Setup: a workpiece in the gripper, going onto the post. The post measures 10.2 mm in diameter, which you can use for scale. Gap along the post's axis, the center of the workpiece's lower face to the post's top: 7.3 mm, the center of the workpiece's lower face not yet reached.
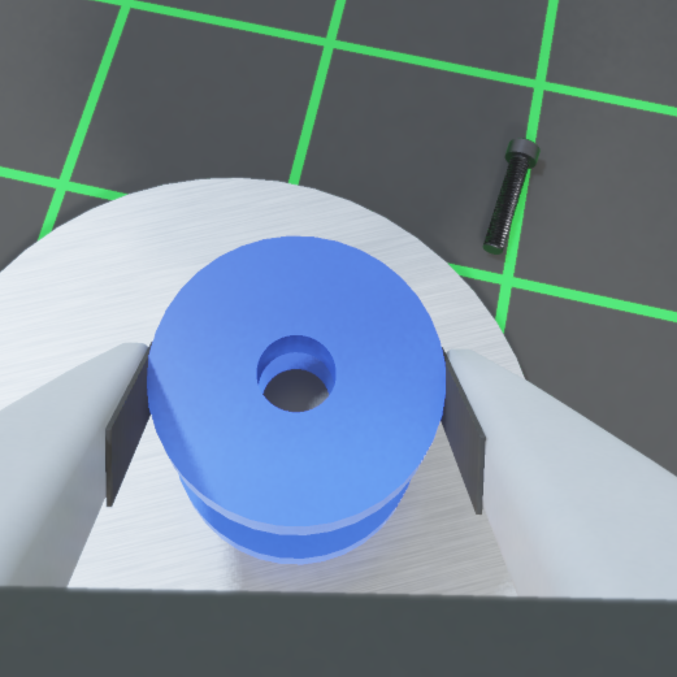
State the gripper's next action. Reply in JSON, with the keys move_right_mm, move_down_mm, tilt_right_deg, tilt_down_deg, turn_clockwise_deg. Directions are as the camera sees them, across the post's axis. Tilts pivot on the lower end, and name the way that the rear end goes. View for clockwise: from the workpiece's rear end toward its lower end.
{"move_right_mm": -0.1, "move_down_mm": 0.0, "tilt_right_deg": 0, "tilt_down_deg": 0, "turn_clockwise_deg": 0}
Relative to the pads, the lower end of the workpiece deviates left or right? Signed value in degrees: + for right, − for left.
0
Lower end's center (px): (296, 388)
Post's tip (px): (295, 401)
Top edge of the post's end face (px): (295, 368)
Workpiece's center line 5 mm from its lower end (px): (296, 379)
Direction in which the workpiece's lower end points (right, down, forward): [0.00, 0.40, 0.91]
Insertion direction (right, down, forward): [0.00, 0.40, 0.92]
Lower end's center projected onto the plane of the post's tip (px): (296, 401)
